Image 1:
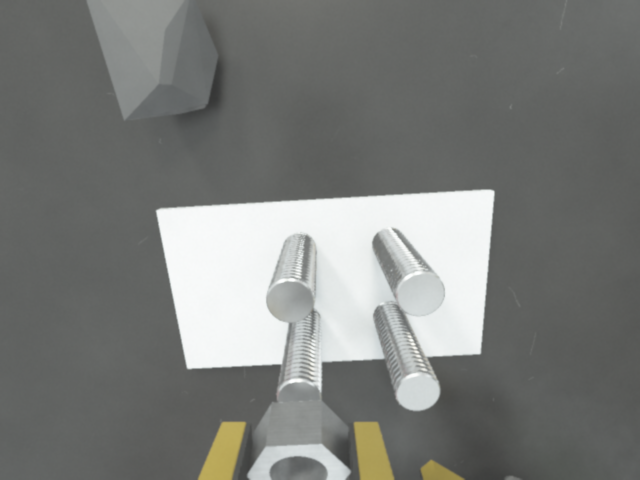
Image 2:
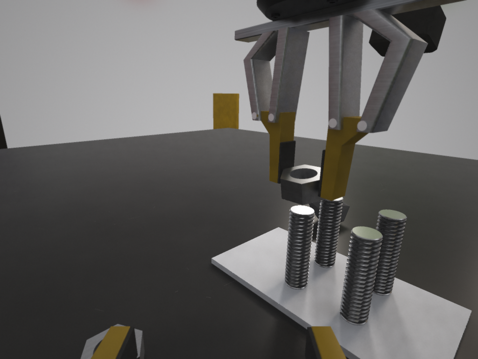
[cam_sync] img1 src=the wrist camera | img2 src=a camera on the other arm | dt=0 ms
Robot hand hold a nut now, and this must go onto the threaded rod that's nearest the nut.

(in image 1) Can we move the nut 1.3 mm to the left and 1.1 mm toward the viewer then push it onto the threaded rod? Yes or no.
No. Tilt the nut's tail end 10 deg toward the viewer, pivoting on its leading end. Then make that move, and slide it straight on.
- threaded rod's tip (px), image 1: (299, 399)
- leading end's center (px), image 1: (301, 428)
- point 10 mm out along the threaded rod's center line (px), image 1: (297, 421)
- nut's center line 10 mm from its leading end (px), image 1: (299, 460)
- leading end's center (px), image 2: (304, 193)
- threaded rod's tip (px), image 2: (302, 209)
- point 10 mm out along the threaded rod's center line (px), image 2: (303, 194)
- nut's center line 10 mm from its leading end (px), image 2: (303, 178)
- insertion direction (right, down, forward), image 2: [-0.01, 0.96, 0.29]
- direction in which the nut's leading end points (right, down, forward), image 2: [0.13, 0.91, 0.39]
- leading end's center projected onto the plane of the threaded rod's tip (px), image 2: (302, 210)
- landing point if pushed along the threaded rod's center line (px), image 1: (302, 401)
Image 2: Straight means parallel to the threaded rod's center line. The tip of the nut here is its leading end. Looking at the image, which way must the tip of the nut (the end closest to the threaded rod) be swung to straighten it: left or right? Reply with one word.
left
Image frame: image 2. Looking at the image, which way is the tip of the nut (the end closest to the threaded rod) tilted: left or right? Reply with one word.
right
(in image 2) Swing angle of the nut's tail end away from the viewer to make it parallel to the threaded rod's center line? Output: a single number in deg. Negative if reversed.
8
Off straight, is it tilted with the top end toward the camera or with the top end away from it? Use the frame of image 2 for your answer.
Top toward
